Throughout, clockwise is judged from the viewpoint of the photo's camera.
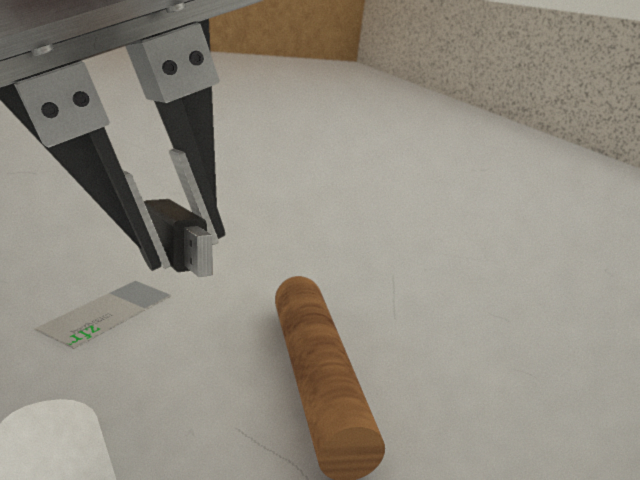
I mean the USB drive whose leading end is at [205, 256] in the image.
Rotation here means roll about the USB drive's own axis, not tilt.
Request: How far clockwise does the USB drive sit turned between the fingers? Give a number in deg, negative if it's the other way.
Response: 20
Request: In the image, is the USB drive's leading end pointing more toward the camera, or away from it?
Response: Toward
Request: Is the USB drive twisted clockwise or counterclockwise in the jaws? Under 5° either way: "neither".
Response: Clockwise
